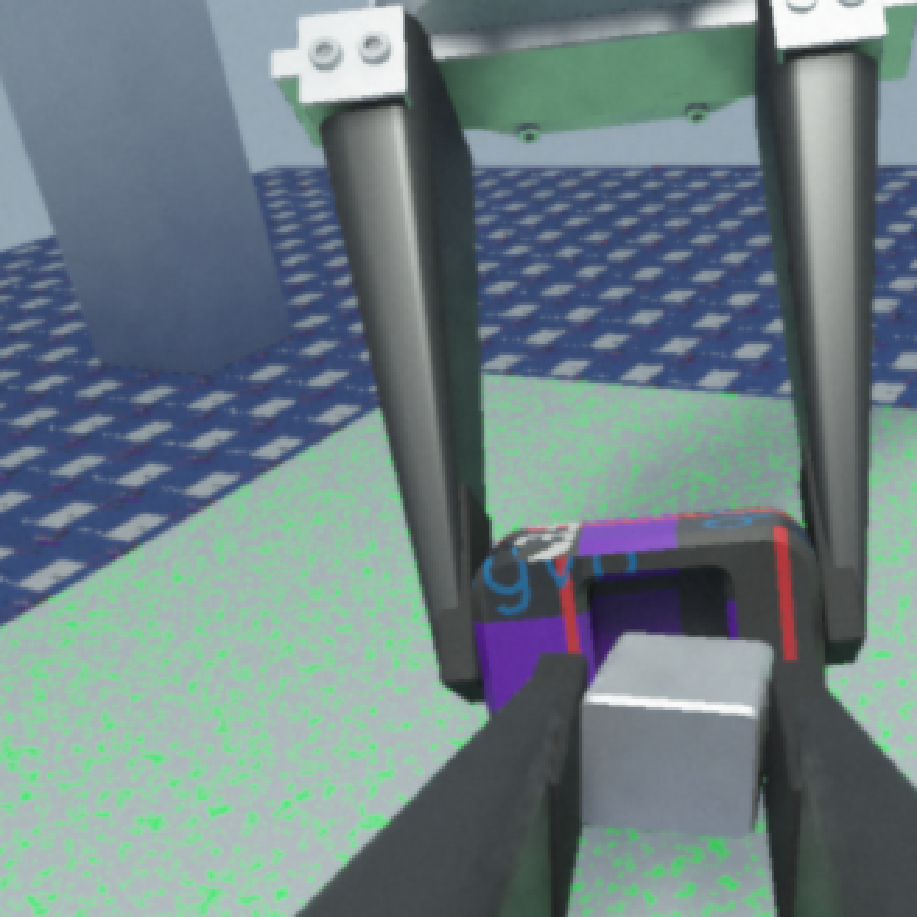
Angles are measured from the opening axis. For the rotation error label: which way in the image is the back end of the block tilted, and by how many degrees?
Left, 7°
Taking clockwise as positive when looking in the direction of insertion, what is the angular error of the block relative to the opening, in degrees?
7°
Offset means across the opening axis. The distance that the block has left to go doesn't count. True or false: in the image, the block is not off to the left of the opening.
True
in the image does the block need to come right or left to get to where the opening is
left
